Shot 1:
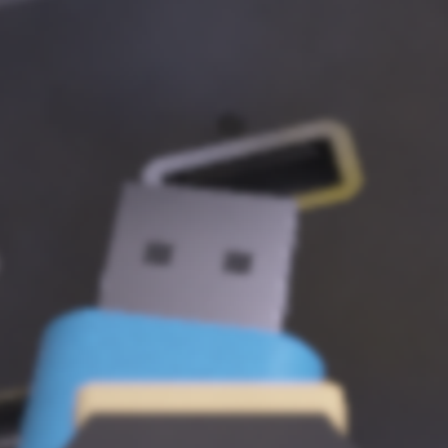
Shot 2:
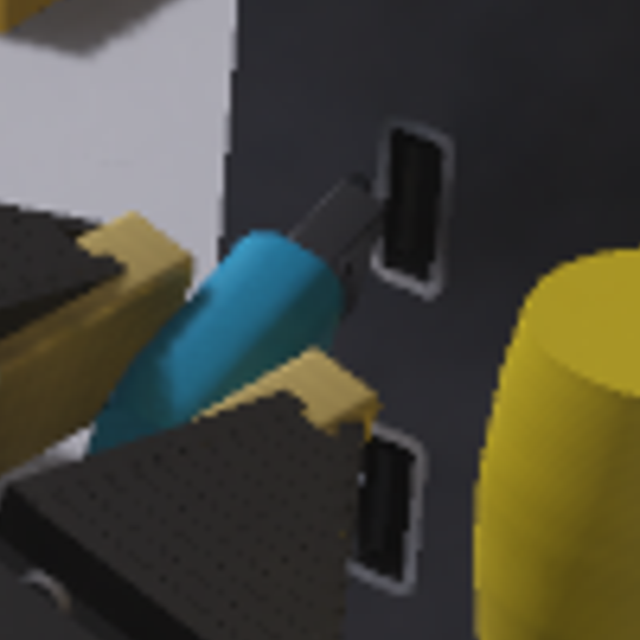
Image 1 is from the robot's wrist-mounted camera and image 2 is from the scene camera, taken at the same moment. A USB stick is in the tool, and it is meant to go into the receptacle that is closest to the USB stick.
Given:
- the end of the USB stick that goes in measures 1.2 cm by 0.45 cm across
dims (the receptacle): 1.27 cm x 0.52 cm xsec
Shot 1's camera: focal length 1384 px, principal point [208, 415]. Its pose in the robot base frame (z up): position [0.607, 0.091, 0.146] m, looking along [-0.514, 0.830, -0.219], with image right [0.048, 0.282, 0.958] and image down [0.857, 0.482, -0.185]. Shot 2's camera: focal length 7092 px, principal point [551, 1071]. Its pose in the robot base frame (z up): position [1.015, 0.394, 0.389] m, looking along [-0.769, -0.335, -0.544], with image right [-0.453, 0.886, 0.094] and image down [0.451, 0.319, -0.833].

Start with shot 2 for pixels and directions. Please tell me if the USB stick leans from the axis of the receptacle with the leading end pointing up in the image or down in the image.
Up
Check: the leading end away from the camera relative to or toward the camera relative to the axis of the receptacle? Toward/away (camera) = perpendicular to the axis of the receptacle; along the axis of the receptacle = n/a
Away
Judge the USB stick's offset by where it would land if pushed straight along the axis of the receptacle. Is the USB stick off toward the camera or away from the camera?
away from the camera
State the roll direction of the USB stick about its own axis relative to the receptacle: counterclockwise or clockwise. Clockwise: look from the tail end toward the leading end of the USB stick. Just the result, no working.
Clockwise
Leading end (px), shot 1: [210, 208]
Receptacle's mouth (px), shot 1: [252, 179]
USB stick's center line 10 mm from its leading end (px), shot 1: [189, 331]
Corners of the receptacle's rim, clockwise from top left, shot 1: [157, 172], [331, 132], [347, 185], [179, 223]
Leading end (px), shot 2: [350, 241]
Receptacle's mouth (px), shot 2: [412, 205]
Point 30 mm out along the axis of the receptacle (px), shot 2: [191, 327]
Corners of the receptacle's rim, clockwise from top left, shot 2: [392, 125], [445, 145], [431, 286], [379, 265]
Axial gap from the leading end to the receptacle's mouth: 4.8 mm
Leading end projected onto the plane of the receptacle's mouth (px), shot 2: [384, 223]
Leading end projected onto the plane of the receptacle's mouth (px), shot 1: [209, 161]
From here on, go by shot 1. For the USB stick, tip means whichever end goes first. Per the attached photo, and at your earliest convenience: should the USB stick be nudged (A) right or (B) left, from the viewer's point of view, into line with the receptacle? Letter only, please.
A
